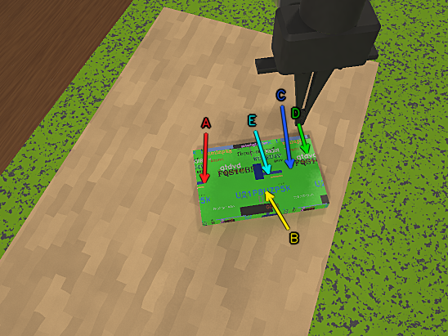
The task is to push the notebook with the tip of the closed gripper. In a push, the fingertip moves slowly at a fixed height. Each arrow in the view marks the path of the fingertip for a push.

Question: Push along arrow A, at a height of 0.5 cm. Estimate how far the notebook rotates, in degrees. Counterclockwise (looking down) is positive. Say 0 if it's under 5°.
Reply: 22
